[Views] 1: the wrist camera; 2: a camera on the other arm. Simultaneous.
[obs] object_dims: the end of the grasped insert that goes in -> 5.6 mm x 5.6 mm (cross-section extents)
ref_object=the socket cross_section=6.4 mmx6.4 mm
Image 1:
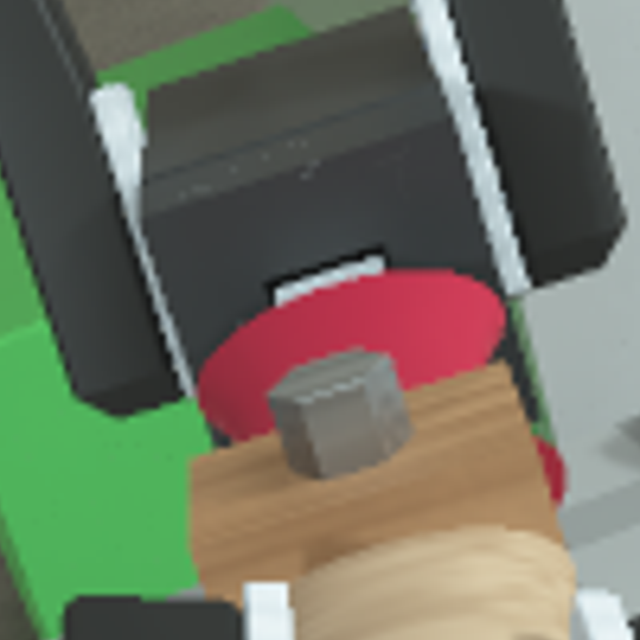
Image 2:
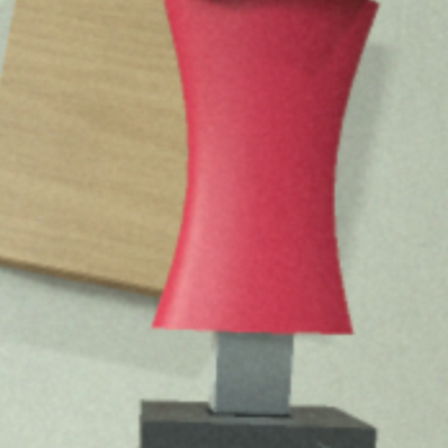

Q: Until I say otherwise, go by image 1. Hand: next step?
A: It's lined up and straight, so push it straight in.
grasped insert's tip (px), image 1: (342, 322)
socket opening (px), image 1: (342, 321)
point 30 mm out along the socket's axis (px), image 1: (379, 527)
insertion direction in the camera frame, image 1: [0.02, -0.39, 0.92]
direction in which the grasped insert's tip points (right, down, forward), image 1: [0.02, -0.39, 0.92]
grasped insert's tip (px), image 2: (247, 410)
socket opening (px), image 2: (247, 412)
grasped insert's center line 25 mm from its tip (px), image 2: (267, 66)
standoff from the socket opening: 0 mm
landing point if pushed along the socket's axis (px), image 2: (247, 412)
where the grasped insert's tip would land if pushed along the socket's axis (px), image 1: (342, 321)
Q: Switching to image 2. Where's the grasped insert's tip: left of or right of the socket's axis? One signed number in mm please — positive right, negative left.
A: 0
